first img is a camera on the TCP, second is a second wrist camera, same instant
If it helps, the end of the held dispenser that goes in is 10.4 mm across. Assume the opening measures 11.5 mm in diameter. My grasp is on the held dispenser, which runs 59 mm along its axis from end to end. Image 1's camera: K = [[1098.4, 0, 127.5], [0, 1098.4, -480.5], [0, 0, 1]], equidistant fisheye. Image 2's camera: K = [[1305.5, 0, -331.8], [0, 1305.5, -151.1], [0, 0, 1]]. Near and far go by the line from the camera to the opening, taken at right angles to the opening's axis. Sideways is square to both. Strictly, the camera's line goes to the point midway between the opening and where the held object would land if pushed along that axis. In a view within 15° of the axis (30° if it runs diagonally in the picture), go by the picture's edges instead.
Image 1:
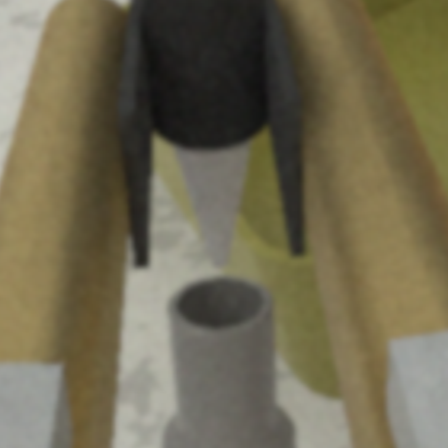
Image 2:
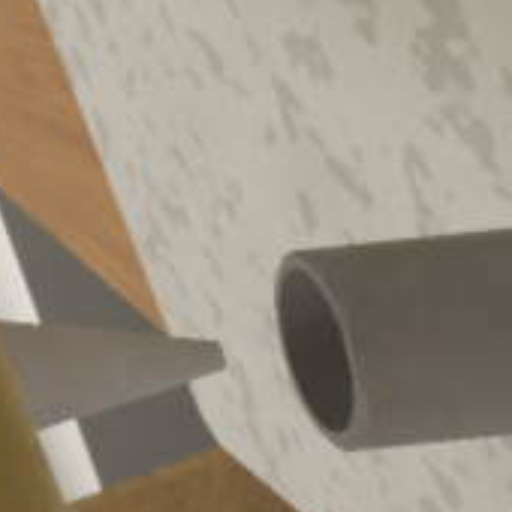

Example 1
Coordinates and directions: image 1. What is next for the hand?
It's lined up and straight, so guide it straight in.
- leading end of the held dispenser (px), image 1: (219, 263)
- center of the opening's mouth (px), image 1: (220, 303)
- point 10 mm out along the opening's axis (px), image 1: (216, 245)
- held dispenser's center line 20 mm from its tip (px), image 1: (211, 138)
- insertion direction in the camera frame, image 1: [0.08, 1.00, -0.05]
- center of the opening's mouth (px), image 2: (314, 348)
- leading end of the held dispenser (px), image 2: (219, 355)
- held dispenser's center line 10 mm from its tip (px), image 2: (84, 369)
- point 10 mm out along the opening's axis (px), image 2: (178, 363)
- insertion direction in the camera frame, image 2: [0.99, -0.12, -0.03]
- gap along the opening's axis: 7.0 mm
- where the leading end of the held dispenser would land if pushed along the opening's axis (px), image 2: (314, 345)
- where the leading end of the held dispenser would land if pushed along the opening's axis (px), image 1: (222, 303)
